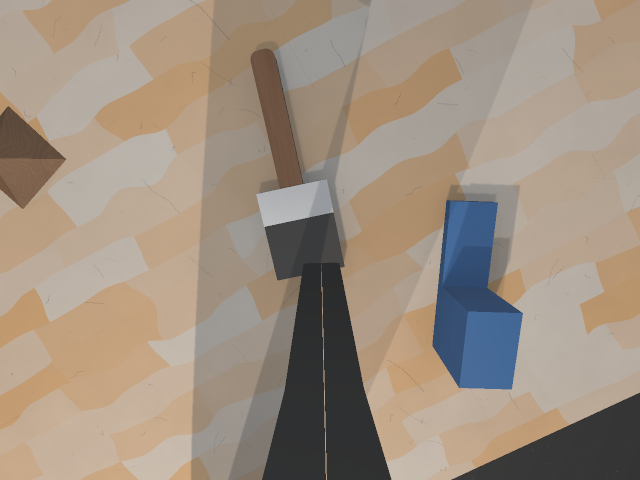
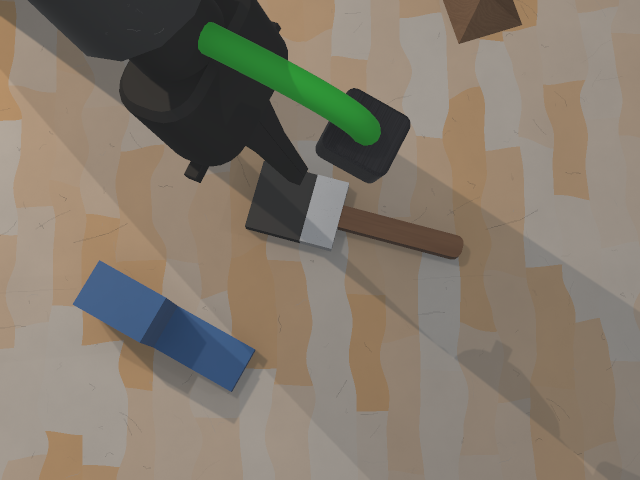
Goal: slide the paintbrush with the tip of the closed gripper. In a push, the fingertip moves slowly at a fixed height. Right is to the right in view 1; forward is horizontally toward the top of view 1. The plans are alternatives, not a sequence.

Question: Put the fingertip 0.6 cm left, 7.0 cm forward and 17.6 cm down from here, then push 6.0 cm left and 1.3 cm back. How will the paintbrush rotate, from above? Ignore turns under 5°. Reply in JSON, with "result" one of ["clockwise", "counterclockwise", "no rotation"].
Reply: {"result": "counterclockwise"}

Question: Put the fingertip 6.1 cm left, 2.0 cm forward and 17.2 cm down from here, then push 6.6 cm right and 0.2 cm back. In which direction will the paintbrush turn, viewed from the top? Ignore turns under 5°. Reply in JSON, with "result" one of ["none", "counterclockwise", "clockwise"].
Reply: {"result": "clockwise"}

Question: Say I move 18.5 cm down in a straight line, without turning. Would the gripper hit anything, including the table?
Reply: Yes.

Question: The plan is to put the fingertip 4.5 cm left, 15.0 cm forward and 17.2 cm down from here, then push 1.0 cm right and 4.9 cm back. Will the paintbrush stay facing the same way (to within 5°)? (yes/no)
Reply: yes

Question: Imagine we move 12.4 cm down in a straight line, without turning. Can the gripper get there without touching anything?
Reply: Yes

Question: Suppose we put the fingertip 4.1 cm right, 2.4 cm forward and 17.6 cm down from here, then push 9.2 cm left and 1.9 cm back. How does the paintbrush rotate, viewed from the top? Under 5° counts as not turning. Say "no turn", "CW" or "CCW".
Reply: CW

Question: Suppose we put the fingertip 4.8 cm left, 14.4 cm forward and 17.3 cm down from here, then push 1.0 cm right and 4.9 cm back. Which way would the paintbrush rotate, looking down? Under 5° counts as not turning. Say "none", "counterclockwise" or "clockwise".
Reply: none

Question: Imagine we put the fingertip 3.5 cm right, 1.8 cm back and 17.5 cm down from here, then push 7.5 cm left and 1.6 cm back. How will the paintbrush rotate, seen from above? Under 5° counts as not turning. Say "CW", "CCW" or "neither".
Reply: CW

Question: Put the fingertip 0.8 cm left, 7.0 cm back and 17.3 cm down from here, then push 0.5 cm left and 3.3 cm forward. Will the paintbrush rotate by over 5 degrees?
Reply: No.
